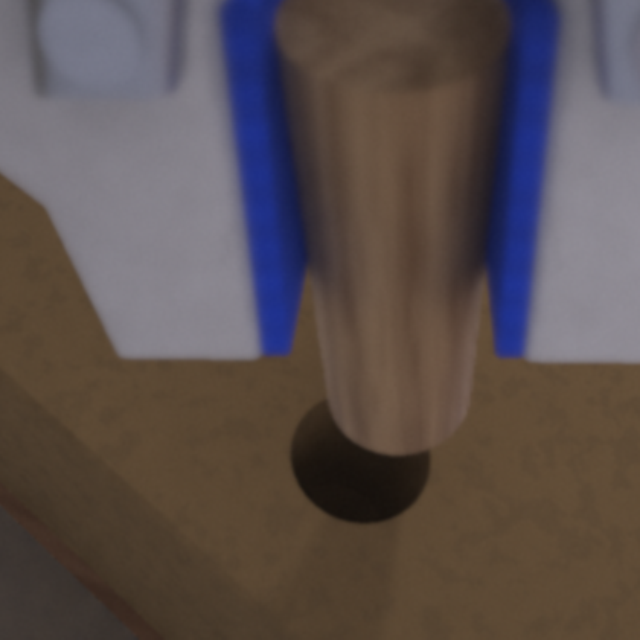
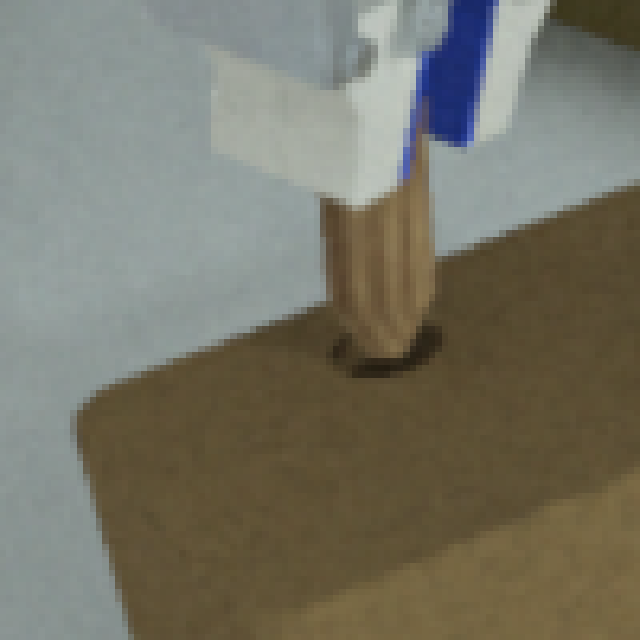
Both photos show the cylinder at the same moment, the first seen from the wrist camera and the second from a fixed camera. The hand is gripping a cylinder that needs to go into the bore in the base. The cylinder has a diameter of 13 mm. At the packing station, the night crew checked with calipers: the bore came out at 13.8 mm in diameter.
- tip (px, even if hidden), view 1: (399, 430)
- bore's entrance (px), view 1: (361, 454)
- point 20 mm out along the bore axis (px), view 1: (403, 344)
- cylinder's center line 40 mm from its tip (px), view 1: (394, 115)
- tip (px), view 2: (386, 353)
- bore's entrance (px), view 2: (386, 348)
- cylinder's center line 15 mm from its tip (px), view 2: (377, 232)
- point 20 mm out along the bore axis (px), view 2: (354, 200)
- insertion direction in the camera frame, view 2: [0.16, 0.84, 0.51]
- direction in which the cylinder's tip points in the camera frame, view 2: [0.05, 0.93, 0.36]
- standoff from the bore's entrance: 1.5 mm
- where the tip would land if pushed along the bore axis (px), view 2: (388, 364)
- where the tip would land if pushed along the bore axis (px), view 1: (396, 437)
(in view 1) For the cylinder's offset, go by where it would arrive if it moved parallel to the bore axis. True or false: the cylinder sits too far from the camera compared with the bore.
True
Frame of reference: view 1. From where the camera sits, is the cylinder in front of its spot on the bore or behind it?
behind
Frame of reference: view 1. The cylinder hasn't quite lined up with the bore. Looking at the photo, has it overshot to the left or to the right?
It has overshot to the right.
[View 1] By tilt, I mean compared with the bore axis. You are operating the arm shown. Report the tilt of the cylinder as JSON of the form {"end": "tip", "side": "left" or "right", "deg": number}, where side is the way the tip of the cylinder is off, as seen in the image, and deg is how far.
{"end": "tip", "side": "right", "deg": 12}
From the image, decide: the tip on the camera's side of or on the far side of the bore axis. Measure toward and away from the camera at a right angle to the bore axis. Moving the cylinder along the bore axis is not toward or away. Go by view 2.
camera's side
